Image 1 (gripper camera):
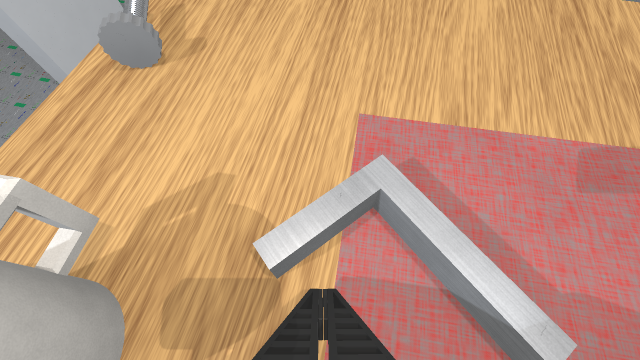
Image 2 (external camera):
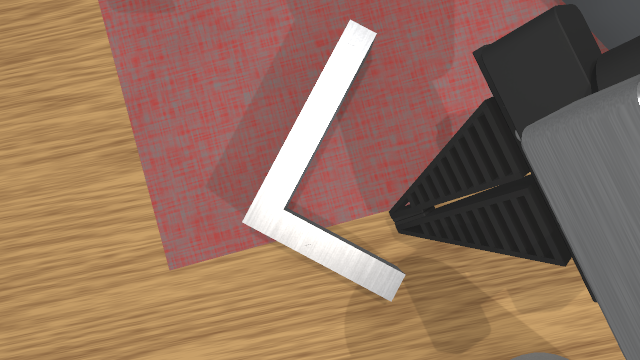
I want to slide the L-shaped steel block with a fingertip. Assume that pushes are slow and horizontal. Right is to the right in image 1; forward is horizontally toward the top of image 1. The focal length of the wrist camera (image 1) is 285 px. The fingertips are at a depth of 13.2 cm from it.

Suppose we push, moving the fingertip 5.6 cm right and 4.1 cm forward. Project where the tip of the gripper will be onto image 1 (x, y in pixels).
[428, 214]

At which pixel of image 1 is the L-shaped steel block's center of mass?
[395, 240]

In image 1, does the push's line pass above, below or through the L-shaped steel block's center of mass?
Through it

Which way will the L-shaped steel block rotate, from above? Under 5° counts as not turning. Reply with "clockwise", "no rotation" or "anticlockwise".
no rotation
